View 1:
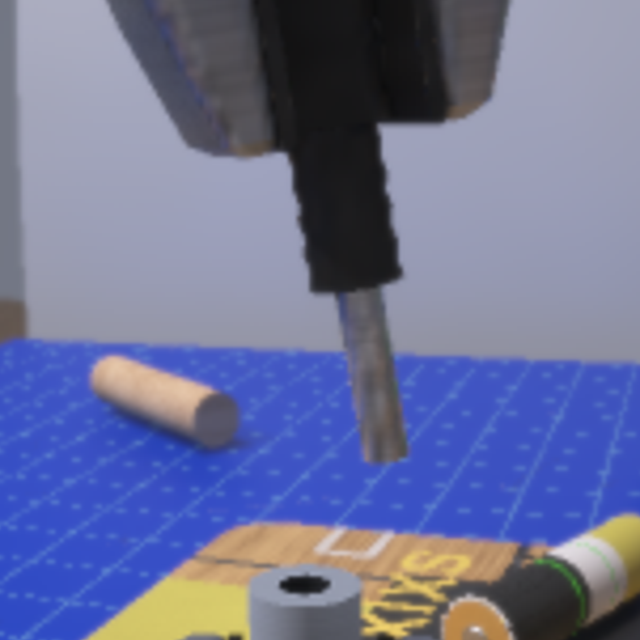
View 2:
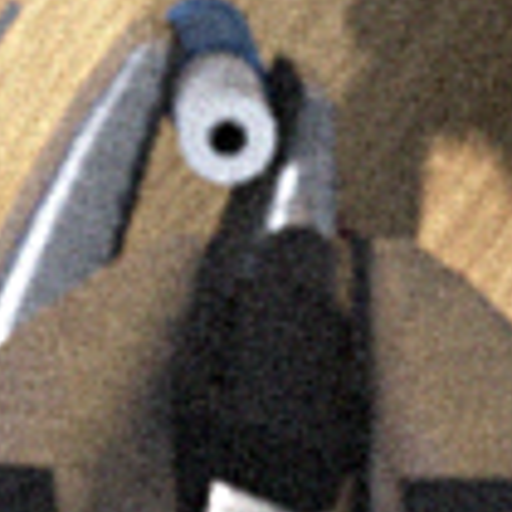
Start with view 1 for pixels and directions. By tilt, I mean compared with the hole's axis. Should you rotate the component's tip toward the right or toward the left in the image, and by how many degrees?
Toward the left, 9°
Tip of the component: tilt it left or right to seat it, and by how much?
Left by 9°
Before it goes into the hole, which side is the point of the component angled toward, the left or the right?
It's angled toward the right.
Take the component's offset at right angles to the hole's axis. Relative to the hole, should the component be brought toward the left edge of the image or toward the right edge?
It should be brought toward the left edge.
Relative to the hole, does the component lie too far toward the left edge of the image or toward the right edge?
It lies too far toward the right edge.
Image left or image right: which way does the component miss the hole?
Image right
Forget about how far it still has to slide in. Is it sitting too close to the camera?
Yes
